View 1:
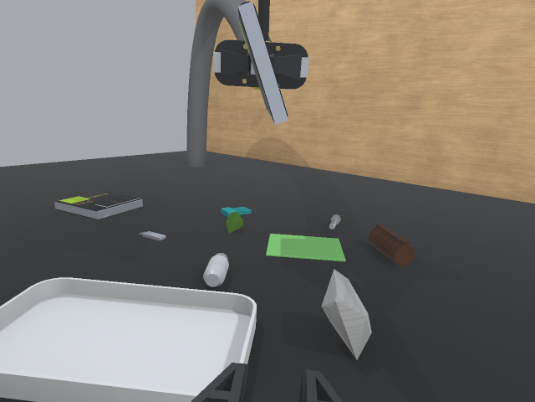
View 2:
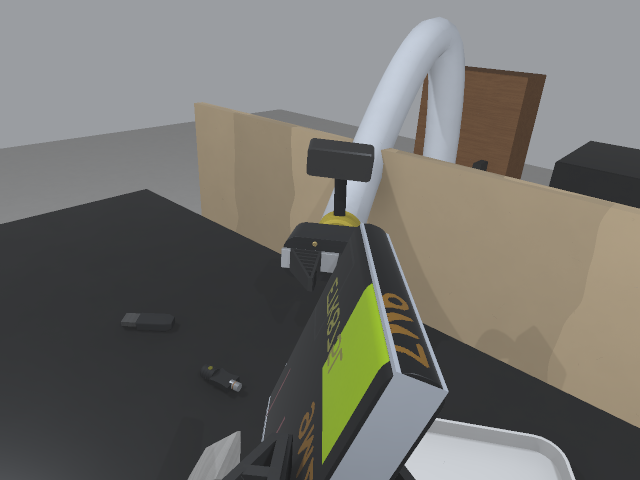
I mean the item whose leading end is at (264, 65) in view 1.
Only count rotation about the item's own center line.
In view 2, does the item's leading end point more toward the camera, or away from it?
away
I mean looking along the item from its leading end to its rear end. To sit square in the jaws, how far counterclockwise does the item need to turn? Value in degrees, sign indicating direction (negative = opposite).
-21
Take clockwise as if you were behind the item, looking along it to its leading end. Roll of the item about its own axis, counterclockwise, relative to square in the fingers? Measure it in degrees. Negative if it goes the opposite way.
-21
